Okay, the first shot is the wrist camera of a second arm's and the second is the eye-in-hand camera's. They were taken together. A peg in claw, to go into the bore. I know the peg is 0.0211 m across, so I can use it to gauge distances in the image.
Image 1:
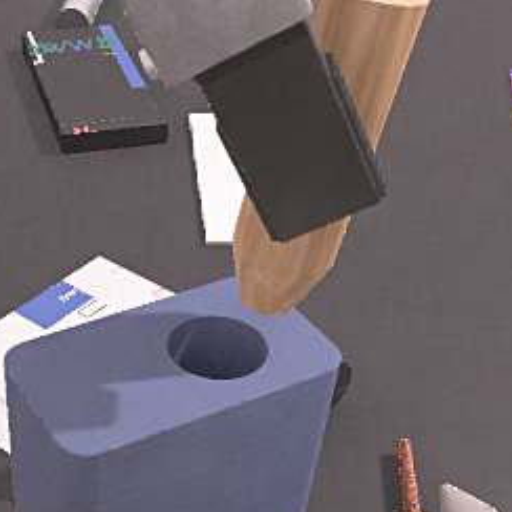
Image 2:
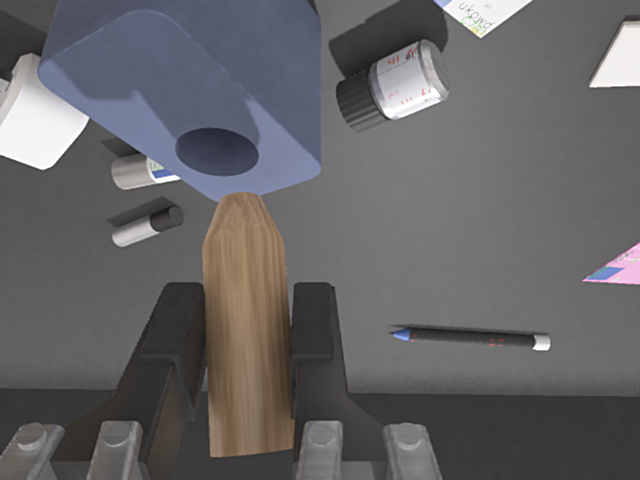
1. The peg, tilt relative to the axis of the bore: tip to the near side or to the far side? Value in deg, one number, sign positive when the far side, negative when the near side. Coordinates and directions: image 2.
-8

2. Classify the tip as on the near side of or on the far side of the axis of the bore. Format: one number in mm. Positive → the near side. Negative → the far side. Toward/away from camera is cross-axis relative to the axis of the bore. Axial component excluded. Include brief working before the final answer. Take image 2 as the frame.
Image 2: tip at [240, 200], bore at [217, 153]
Image 1: tip at [265, 301], bore at [217, 346]
Let g be the gap along the axis, d the offset away from image 2's camera, and s the offset to the right in image 2
s ≈ 7.1 mm
In image 2 it looks 11.5 mm out along the axis: 0.82 g + 0.57 d - 0.02 s = 11.5
In image 1 it looks 8.9 mm across the axis (right is positive): 1.0 d + 0.09 s = 8.9
Solving: g = 8.5 mm, d = 8.3 mm
So: -8.3

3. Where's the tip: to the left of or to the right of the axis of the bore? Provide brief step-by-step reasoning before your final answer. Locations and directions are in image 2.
Tip at [240, 200], bore at [217, 153]
Gap along the axis ≈ 8.4 mm
Pushed straight in, it lands at [242, 173]
Its miss has a component of 26.9 px right
Scale that way ≈ 3.79 px/mm
Offset = 26.9 / 3.79 = 7.1 mm
So: right

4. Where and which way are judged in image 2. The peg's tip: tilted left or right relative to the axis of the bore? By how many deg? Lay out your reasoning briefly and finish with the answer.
Tip at [240, 200]
50 mm back along its center line: [252, 392]
If it were straight, that would be at [226, 389]
The difference has a component of 27.9 px right
At about 4.29 px/mm, that's 27.9 / 4.29 = 6.5 mm
Its tail end leans asin(6.5 / 50) = 7° that way, so its tip points left
So: 7° left

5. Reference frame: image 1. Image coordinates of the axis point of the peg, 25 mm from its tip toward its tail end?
[300, 192]

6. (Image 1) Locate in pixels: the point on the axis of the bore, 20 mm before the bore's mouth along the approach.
[226, 268]

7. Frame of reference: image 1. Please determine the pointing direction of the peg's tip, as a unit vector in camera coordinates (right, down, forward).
[-0.15, 0.77, 0.62]

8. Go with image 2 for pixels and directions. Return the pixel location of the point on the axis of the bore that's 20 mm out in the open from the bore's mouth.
[210, 221]

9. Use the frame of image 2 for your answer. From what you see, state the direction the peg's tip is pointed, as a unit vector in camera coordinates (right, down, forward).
[-0.10, -0.95, 0.29]

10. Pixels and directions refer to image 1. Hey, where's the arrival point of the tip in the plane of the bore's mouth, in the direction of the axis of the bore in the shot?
[260, 332]
